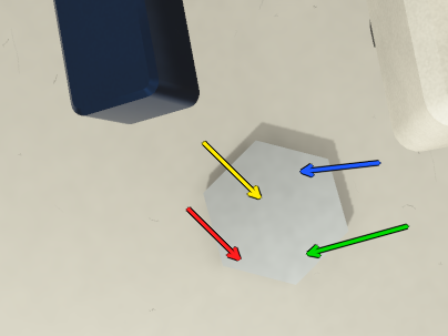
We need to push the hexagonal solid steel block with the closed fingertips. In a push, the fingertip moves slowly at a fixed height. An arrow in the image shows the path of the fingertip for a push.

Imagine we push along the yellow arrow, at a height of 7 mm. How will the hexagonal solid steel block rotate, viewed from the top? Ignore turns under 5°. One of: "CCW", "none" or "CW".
none
